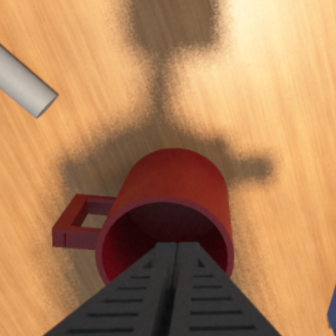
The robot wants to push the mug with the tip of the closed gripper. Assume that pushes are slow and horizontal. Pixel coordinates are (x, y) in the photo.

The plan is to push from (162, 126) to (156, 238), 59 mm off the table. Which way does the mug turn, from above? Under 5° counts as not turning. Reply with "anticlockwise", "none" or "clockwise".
none
